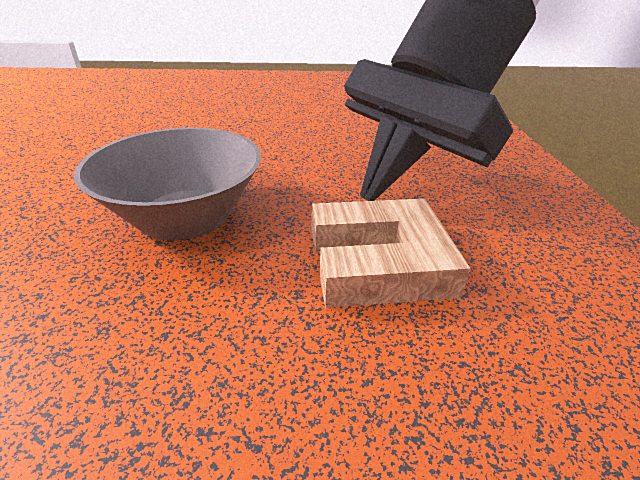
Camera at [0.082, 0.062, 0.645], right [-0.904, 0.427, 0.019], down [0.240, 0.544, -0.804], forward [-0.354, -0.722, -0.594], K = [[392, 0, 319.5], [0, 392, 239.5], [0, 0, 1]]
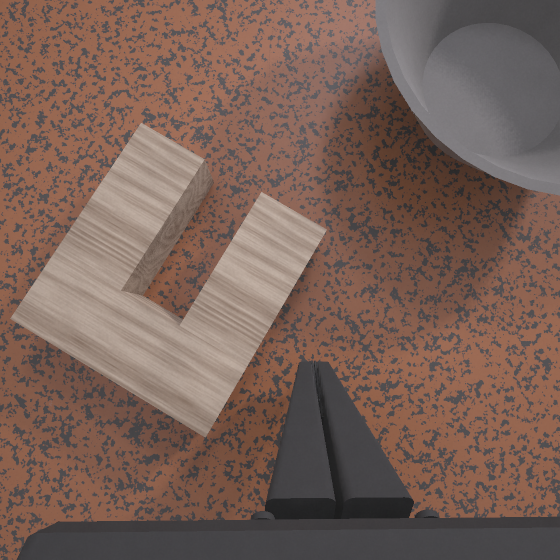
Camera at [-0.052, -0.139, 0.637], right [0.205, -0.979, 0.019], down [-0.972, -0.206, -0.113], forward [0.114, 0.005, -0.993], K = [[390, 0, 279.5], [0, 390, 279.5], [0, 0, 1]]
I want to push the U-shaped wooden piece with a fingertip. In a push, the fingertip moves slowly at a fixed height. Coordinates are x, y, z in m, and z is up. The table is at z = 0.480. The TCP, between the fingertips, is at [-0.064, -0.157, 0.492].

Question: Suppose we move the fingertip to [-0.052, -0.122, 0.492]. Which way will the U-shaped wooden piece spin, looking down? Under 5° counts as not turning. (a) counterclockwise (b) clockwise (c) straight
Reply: c

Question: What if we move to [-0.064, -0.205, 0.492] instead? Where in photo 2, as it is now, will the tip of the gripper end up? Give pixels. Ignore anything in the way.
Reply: [443, 393]
